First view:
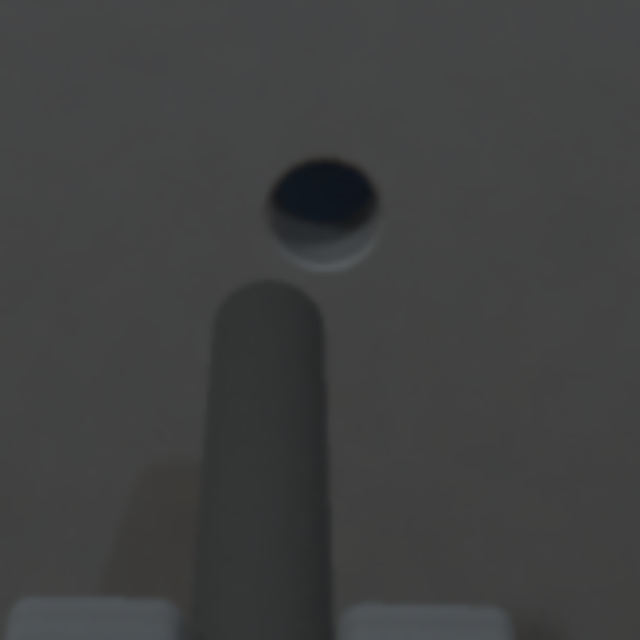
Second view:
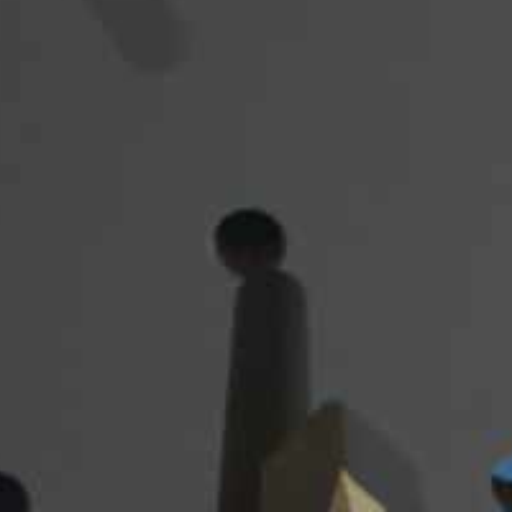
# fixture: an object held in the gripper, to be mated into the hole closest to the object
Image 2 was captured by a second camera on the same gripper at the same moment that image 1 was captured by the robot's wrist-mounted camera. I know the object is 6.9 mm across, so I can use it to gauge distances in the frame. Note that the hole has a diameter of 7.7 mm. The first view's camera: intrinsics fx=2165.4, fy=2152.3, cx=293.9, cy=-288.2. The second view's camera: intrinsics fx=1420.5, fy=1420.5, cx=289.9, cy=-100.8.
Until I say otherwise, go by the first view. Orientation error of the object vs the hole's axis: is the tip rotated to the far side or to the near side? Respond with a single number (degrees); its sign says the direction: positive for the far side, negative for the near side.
0
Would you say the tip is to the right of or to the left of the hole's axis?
Left
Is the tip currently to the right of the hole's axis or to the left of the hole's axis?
Left
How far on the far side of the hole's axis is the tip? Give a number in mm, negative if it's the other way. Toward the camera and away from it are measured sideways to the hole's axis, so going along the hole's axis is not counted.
0
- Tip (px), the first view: (268, 332)
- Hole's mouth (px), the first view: (324, 214)
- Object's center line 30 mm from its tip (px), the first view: (261, 620)
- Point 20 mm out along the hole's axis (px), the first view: (329, 346)
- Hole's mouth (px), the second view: (247, 243)
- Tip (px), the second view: (271, 303)
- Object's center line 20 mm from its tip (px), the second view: (268, 418)
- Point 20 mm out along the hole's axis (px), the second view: (241, 332)
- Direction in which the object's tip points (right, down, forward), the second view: [0.00, -0.17, 0.98]
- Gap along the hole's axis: 19 mm
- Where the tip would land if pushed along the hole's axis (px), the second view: (273, 222)
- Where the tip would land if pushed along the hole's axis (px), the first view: (271, 208)
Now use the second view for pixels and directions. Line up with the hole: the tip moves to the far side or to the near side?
Far side
